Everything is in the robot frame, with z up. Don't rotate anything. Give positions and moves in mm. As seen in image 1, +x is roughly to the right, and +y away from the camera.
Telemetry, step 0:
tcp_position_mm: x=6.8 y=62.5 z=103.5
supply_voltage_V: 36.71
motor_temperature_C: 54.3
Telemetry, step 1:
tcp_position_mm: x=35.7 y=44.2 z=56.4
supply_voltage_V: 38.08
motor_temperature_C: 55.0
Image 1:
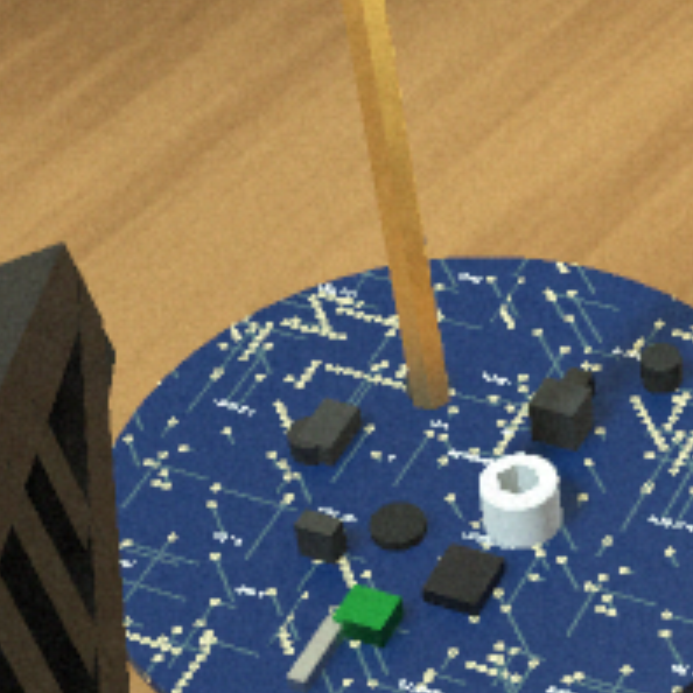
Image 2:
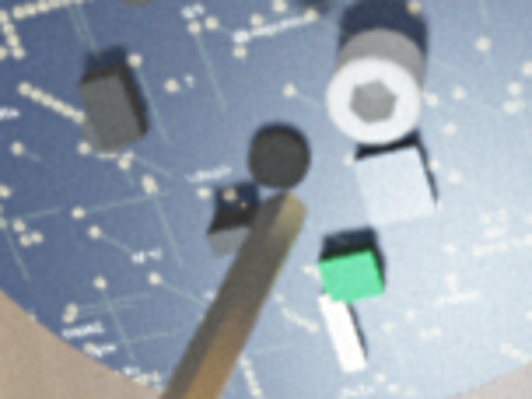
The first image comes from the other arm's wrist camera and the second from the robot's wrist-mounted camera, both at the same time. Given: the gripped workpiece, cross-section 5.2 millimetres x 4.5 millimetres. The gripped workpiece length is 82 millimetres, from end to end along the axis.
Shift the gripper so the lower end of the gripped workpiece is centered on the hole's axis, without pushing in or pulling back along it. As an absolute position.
x=44.9 y=42.7 z=56.4

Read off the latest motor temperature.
55.0 C
